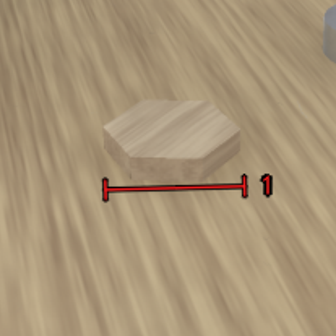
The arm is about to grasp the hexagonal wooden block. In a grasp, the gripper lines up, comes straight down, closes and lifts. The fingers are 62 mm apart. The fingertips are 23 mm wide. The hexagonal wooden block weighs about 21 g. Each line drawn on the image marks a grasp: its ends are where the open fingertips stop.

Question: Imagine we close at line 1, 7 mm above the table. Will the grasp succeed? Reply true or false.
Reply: false
